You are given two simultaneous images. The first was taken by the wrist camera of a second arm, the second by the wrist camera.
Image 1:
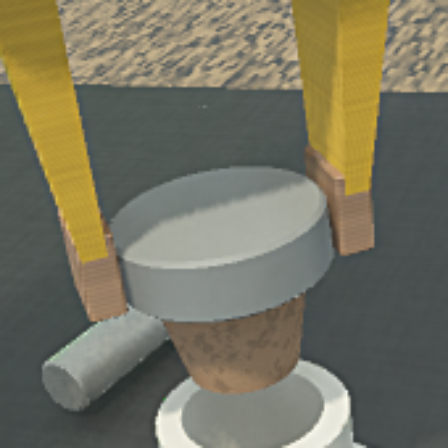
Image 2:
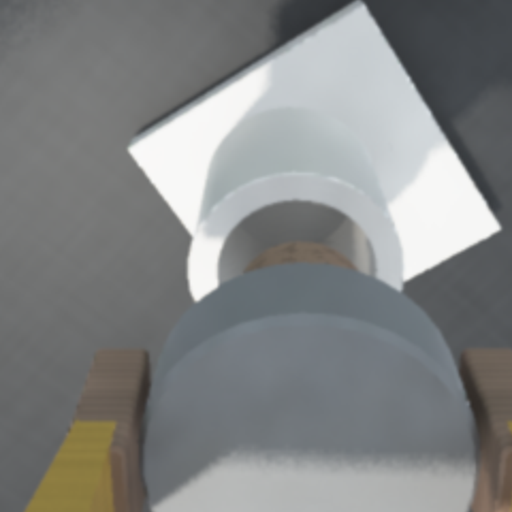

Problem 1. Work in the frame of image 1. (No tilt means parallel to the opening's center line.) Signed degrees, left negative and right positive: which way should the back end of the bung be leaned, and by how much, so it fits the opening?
+2°

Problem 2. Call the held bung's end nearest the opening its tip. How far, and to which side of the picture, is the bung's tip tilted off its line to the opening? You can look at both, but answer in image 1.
2° to the right

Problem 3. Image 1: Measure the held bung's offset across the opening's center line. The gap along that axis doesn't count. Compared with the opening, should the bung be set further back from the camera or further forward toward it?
Further forward

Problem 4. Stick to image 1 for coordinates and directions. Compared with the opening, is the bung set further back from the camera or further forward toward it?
Further back
